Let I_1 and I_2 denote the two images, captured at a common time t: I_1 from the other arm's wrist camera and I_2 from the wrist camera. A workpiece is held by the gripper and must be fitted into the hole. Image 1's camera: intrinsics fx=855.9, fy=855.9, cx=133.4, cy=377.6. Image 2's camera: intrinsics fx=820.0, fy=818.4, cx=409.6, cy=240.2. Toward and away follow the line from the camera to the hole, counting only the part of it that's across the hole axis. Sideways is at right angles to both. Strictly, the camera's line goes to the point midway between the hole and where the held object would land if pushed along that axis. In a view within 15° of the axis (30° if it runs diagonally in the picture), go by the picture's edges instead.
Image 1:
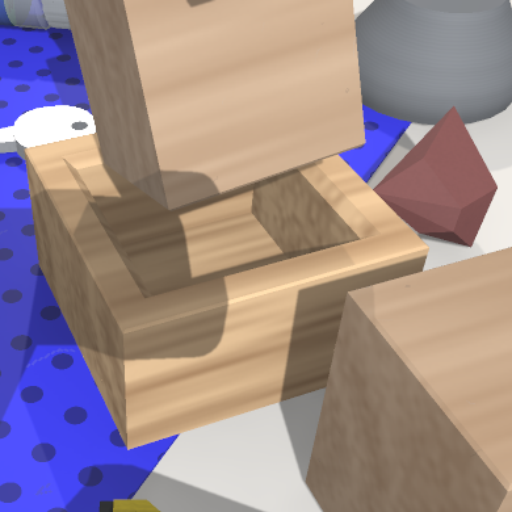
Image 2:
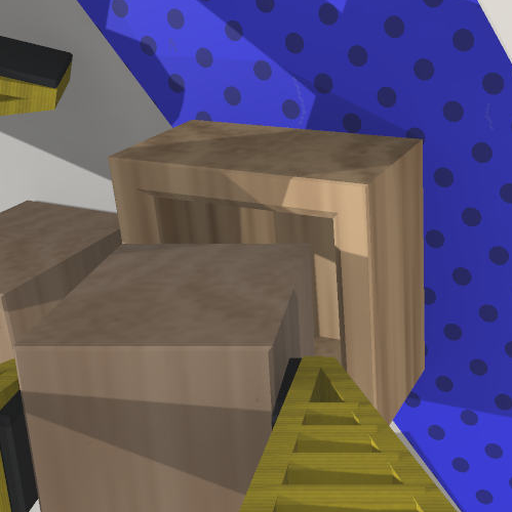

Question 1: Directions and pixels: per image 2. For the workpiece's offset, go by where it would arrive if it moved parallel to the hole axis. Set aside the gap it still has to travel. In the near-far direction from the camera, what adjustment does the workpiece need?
Move it nearer the camera.

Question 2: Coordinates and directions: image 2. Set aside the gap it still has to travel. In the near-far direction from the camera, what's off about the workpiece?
It's too far from the camera.

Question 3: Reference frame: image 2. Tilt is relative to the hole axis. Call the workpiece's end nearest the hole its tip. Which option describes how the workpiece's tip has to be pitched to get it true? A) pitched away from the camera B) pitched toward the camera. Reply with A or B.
B

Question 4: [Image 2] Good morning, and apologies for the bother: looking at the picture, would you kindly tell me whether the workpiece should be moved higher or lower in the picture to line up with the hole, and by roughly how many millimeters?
Higher, by 1.0 mm

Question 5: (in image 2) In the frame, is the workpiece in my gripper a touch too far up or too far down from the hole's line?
down
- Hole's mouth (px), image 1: [212, 193]
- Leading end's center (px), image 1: [225, 156]
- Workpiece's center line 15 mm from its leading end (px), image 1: [208, 62]
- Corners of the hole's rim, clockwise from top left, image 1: [75, 159], [260, 117], [363, 229], [152, 286]
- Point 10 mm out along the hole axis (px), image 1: [215, 140]
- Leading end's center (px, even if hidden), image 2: [223, 328]
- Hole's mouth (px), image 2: [243, 302]
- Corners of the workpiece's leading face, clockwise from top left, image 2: [125, 245], [307, 245], [314, 406], [144, 406]
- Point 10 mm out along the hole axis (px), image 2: [214, 328]
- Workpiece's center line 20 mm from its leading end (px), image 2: [195, 382]
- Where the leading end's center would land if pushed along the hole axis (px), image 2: [243, 311]
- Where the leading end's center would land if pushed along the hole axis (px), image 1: [222, 191]
